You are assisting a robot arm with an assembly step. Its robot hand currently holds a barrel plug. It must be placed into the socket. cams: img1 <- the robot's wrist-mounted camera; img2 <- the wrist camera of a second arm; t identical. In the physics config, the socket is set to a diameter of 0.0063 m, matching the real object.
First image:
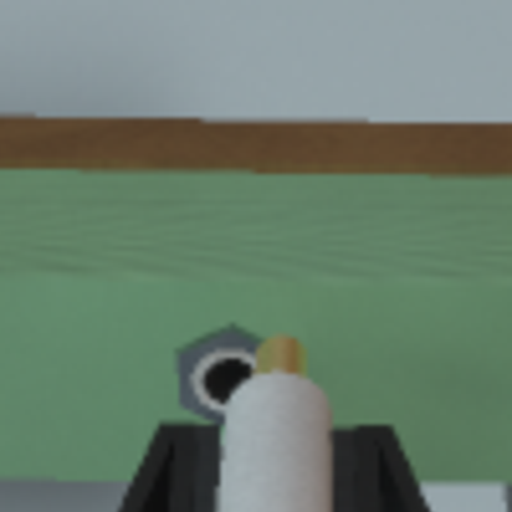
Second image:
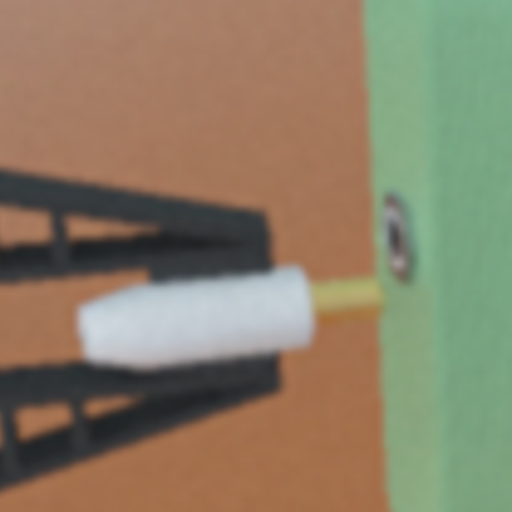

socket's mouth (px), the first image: (231, 381)
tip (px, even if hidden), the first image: (282, 352)
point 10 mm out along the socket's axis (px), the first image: (228, 437)
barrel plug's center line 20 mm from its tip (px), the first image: (276, 472)
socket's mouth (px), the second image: (394, 238)
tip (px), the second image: (382, 296)
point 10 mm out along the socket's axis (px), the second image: (323, 248)
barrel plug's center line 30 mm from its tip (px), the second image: (159, 324)
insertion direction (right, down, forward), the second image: [0.96, -0.14, 0.22]
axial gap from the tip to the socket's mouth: 4.0 mm
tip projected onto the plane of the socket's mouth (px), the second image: (410, 292)
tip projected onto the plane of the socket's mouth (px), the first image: (282, 331)
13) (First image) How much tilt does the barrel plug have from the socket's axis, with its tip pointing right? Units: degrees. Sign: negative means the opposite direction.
1
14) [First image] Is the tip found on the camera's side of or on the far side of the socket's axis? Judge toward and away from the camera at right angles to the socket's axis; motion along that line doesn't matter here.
camera's side
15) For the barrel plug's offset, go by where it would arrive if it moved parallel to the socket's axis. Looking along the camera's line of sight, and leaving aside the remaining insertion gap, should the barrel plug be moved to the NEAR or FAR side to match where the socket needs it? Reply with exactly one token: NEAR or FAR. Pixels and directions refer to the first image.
FAR
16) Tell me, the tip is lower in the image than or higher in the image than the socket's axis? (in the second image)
lower
